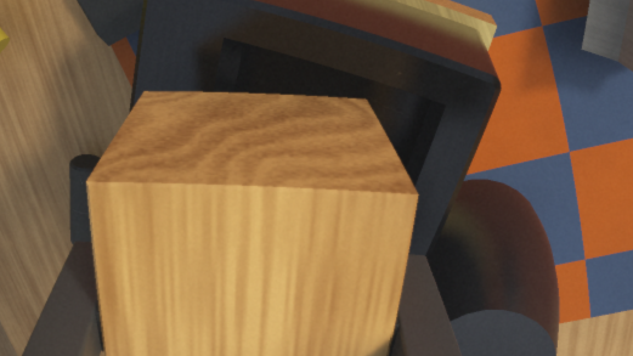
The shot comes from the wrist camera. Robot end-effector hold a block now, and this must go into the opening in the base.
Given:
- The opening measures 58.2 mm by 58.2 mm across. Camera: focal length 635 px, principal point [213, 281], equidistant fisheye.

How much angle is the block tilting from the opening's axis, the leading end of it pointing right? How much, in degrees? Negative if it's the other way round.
-10.2
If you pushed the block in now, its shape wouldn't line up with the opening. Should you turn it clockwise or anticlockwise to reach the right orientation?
Turn it clockwise.
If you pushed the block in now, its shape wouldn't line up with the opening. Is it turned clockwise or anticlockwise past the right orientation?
It's turned anticlockwise past it.
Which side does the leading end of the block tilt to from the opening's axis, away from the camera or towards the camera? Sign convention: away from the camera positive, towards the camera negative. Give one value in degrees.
+8.6
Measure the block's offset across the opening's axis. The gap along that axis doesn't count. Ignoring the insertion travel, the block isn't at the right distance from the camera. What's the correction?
Bring it closer to the camera.
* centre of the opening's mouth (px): [306, 167]
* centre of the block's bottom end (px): [252, 194]
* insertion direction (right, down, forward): [0.28, -0.58, 0.77]
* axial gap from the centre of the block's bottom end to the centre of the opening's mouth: 15.5 mm
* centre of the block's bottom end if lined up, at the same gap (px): [297, 194]
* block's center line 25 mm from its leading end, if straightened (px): [225, 247]
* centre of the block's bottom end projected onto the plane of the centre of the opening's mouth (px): [265, 167]
